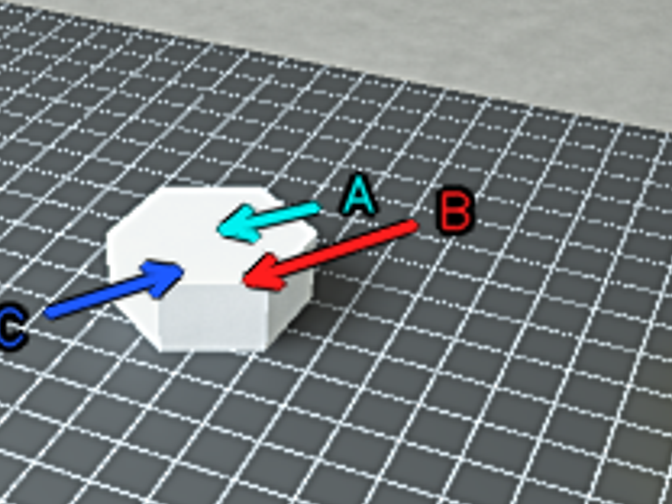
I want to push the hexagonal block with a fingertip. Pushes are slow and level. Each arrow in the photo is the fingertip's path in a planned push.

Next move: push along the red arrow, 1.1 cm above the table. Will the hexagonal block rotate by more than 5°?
Yes.
